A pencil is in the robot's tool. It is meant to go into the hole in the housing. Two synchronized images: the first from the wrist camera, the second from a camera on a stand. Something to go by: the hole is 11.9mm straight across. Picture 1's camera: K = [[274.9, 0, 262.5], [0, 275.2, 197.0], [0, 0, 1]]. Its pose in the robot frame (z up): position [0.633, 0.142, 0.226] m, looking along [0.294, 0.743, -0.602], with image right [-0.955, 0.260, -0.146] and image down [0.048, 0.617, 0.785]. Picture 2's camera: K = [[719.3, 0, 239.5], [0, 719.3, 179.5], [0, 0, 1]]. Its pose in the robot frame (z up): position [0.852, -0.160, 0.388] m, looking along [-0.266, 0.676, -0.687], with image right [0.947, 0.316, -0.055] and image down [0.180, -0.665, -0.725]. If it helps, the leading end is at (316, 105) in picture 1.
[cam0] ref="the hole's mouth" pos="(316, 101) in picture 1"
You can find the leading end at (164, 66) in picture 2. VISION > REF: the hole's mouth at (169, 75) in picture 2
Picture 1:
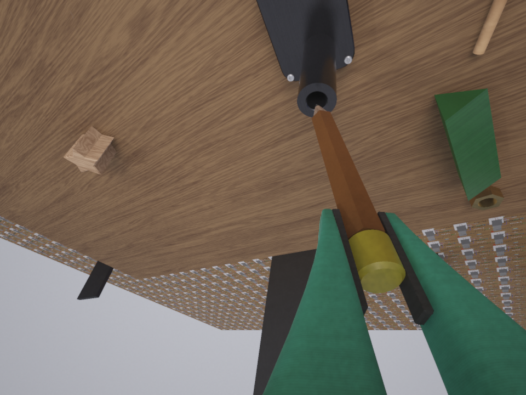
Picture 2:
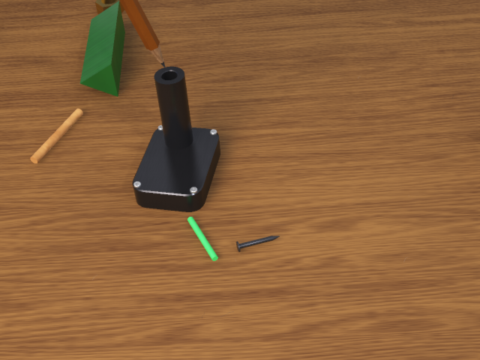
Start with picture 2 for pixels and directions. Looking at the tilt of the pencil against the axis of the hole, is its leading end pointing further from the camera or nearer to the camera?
Further

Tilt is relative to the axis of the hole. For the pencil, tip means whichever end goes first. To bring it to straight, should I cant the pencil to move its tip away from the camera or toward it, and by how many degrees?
Tip toward the camera, 8°

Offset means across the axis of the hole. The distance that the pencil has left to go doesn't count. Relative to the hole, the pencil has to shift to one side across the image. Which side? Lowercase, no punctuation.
right

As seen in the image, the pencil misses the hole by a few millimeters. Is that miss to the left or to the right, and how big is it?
To the left, 3 mm

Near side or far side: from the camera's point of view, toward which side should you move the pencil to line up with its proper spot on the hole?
Far side

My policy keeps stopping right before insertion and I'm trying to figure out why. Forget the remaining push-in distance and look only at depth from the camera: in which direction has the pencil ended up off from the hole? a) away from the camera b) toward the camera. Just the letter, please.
b
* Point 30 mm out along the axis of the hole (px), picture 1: (314, 134)
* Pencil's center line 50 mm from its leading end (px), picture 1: (331, 146)
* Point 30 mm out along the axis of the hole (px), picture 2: (164, 40)
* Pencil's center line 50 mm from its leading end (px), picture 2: (136, 15)
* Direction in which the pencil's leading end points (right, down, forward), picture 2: [0.29, 0.57, 0.77]
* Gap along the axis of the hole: 10 mm
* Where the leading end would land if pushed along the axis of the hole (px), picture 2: (166, 78)
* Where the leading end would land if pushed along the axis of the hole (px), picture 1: (317, 94)
